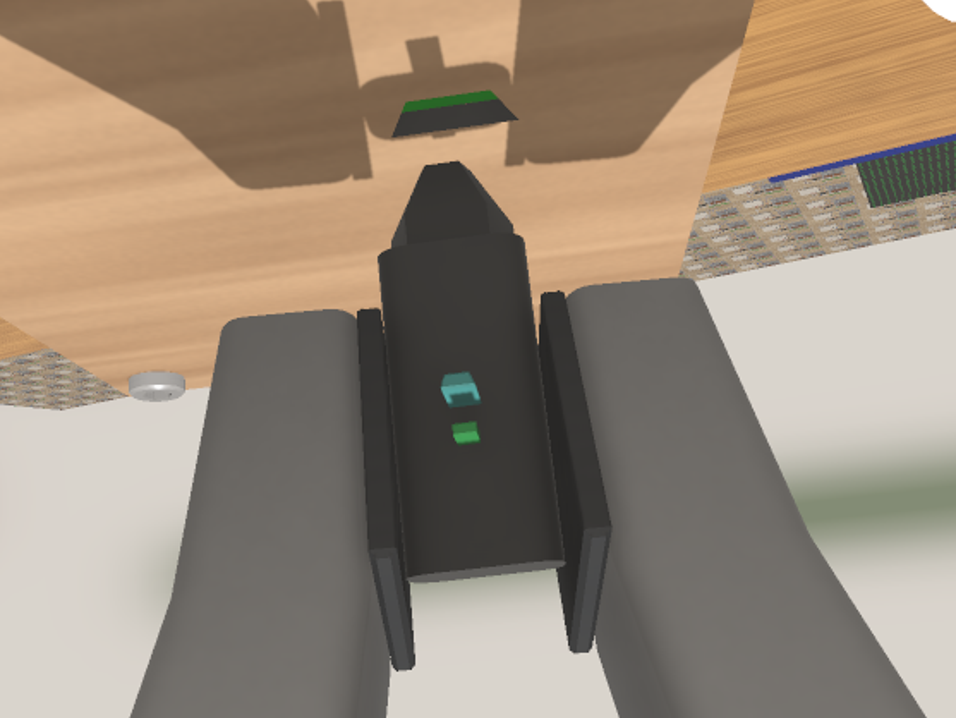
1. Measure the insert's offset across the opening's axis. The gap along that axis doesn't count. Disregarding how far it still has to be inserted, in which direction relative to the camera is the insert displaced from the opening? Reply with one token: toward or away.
away
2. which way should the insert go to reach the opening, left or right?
right
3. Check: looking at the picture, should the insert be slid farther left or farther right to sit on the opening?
Farther right
